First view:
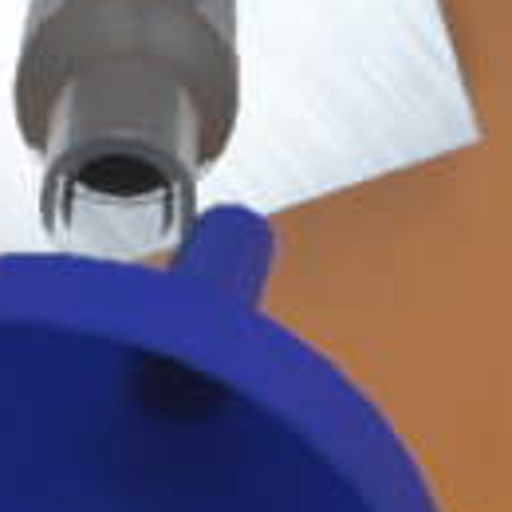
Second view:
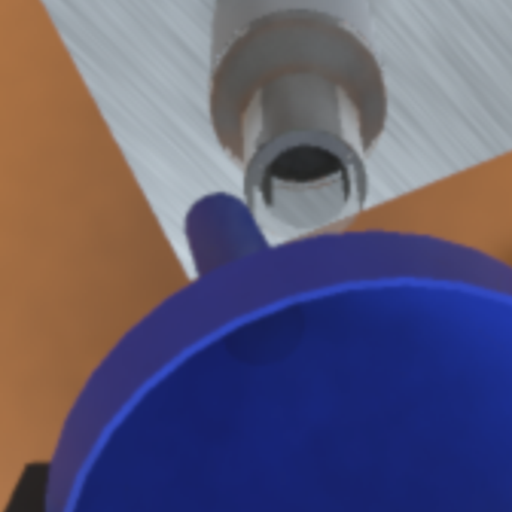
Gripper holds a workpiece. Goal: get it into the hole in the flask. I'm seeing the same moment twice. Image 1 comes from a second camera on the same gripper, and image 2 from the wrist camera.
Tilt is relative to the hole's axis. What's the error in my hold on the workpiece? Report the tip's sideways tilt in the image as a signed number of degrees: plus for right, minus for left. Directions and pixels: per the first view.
11°
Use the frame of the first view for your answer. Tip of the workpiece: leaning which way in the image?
Right
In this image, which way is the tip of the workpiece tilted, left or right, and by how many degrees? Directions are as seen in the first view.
Right, 11 degrees
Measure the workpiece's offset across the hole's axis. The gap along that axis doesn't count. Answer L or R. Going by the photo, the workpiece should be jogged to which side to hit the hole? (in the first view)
L
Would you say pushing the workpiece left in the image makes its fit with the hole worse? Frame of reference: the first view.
No
